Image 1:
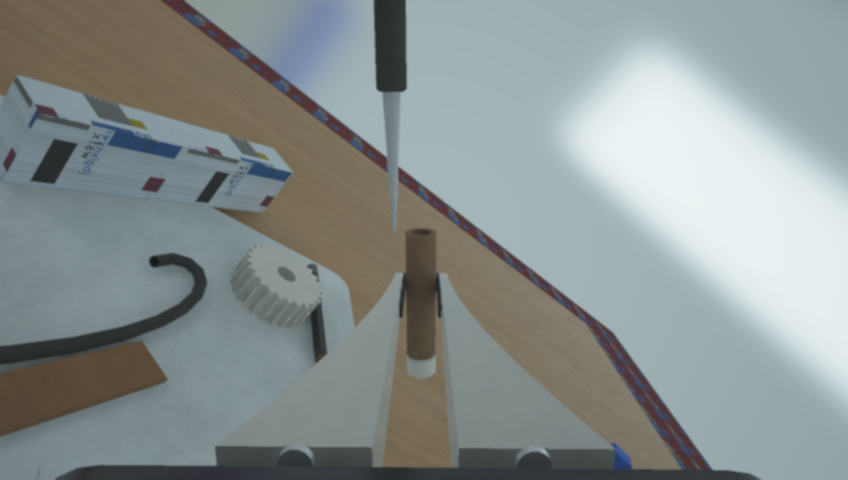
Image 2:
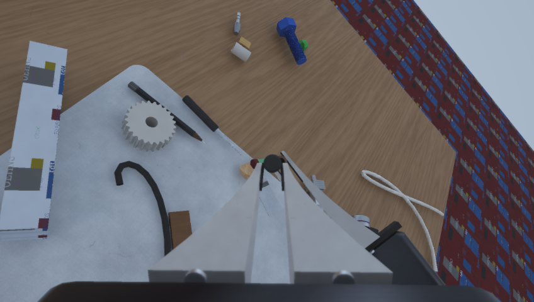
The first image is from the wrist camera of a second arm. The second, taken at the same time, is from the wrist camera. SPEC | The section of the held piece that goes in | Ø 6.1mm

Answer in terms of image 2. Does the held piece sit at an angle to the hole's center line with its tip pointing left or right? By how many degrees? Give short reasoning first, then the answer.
Tip at [271, 167]
50 mm back along its center line: [271, 165]
If it were straight, that would be at [271, 165]
The difference has a component of 0.0 px left
At about 1.39 px/mm, that's 0.0 / 1.39 = 0.0 mm
Its tail end leans asin(0.0 / 50) = 0° that way
=> 0 degrees

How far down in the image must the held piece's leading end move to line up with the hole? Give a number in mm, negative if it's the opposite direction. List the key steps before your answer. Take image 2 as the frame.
Tip at [271, 167], hole at [280, 161]
Gap along the axis ≈ 0.1 mm
Pushed straight in, it lands at [271, 167]
Its miss has a component of 5.5 px down in the image
Scale that way ≈ 1.13 px/mm
Offset = 5.5 / 1.13 = 4.9 mm
=> -4.9

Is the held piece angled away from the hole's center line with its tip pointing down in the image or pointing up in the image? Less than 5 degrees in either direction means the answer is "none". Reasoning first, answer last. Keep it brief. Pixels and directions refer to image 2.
Tip at [271, 167]
50 mm back along its center line: [271, 165]
If it were straight, that would be at [271, 165]
The difference has a component of 0.0 px down in the image
At about 1.39 px/mm, that's 0.0 / 1.39 = 0.0 mm
Its tail end leans asin(0.0 / 50) = 0° that way
=> none

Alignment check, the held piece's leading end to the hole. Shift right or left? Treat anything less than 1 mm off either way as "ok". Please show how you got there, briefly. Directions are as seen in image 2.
Tip at [271, 167], hole at [280, 161]
Gap along the axis ≈ 0.1 mm
Pushed straight in, it lands at [271, 167]
Its miss has a component of 9.3 px left
Scale that way ≈ 1.13 px/mm
Offset = 9.3 / 1.13 = 8.2 mm
=> Right

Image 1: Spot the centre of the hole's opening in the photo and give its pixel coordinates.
[420, 232]

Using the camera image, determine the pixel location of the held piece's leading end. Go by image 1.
[394, 231]

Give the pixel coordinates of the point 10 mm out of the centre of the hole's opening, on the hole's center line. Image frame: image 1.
[420, 204]

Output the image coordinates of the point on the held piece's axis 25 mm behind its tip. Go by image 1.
[392, 160]

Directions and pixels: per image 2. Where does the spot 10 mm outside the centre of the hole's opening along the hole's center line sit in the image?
[281, 161]

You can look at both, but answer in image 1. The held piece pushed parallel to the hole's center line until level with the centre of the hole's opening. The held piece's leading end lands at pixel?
[394, 231]

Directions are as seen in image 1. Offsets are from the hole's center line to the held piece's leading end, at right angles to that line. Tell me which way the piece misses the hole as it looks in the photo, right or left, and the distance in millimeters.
Left, 9.4 millimeters

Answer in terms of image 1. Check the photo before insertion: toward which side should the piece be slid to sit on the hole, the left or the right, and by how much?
The right, 9.4 mm
